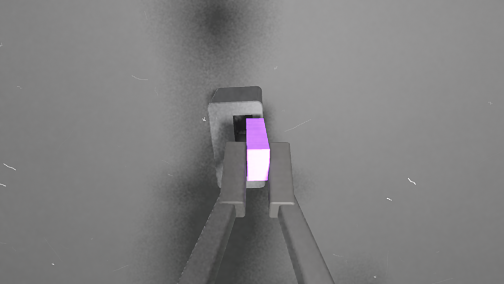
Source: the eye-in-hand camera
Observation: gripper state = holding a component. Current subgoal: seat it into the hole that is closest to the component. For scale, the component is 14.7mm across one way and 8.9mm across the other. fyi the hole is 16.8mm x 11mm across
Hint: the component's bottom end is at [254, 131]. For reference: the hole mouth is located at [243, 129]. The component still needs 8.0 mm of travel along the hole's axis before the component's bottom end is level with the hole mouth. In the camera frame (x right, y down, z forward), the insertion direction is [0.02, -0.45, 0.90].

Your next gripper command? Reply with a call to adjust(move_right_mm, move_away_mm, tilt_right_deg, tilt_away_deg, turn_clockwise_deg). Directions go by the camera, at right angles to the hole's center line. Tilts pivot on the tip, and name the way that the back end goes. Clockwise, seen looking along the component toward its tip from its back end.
adjust(-6.2, 2.9, -3, 1, -3)
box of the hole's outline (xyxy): [232, 114, 254, 142]
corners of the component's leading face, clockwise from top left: [247, 119], [262, 118], [262, 142], [247, 143]
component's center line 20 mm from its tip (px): [256, 148]
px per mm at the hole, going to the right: 1.8
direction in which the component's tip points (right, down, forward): [-0.03, -0.44, 0.90]
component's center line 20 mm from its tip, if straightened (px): [254, 148]
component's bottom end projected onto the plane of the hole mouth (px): [255, 125]
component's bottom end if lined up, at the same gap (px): [242, 135]
